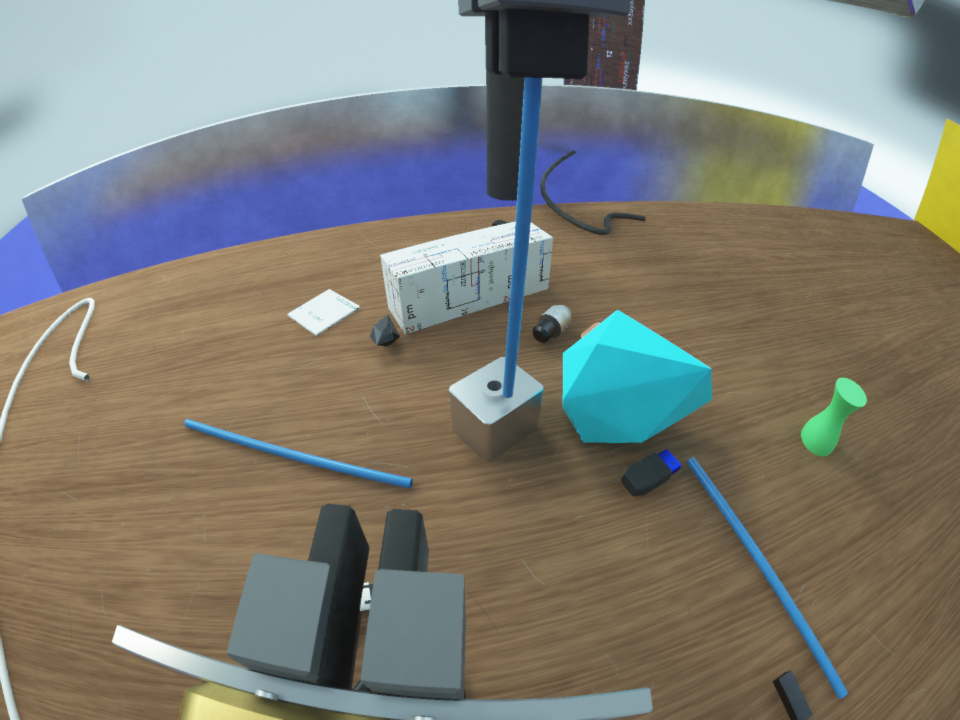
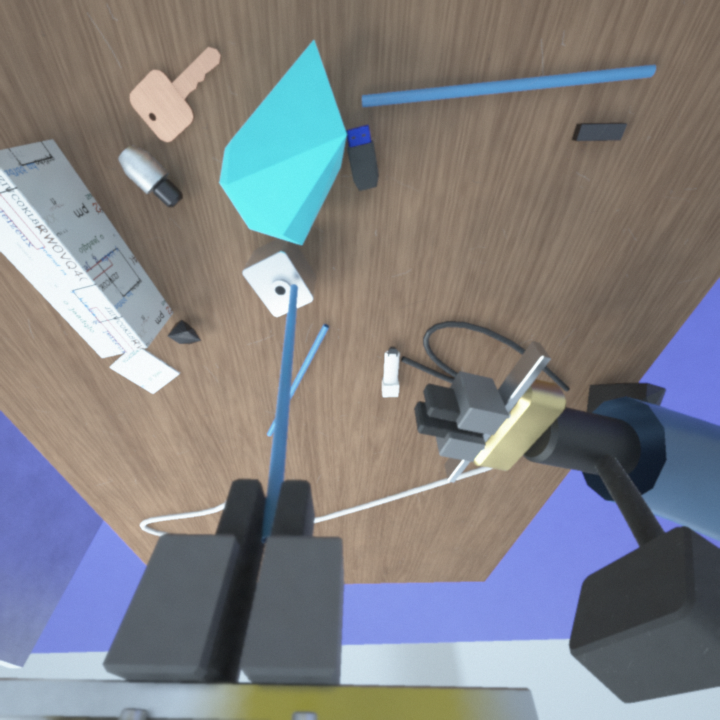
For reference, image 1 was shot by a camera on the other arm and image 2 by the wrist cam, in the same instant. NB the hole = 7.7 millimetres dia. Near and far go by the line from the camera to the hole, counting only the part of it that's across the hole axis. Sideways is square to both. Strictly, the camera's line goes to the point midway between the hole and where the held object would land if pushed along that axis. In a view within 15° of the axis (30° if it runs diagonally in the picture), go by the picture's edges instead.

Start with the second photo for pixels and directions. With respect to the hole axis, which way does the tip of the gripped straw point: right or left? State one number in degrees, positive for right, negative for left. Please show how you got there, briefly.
Tip at (294, 287)
50 mm back along its center line: (290, 330)
If it were straight, that would be at (283, 330)
The difference has a component of 6.5 px right
At about 1.86 px/mm, that's 6.5 / 1.86 = 3.5 mm
Its back end leans asin(3.5 / 50) = 4° that way, so its tip points left
So: -4

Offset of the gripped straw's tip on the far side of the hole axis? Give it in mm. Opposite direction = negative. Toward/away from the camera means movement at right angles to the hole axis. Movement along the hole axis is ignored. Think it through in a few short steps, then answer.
The second photo: tip at (294, 287), hole at (280, 290)
The first photo: tip at (507, 393), hole at (494, 385)
Let g be the gap along the axis, d the offset away from the second photo's camera, and s the offset to the right in the second photo
s ≈ 8.1 mm
In the second photo it looks -4.9 mm out along the axis: 0.5 g + 0.87 d - 0.03 s = -4.9
In the first photo it looks -3.9 mm out along the axis: 0.7 g + 0.06 d - 0.71 s = -3.9
Solving: g = 3.3 mm, d = -7.2 mm
So: -7.2

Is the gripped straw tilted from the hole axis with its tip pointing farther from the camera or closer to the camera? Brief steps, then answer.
Tip at (294, 287)
50 mm back along its center line: (290, 330)
If it were straight, that would be at (283, 330)
The difference has a component of 2.1 px closer to the camera
At about 1.47 px/mm, that's 2.1 / 1.47 = 1.4 mm
Its back end leans asin(1.4 / 50) = 2° that way, so its tip points farther from the camera
So: Farther
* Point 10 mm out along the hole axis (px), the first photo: (494, 371)
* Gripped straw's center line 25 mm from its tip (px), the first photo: (511, 358)
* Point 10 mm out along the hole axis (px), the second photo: (278, 298)
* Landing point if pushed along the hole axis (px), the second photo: (294, 285)
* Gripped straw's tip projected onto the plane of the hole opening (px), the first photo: (507, 398)
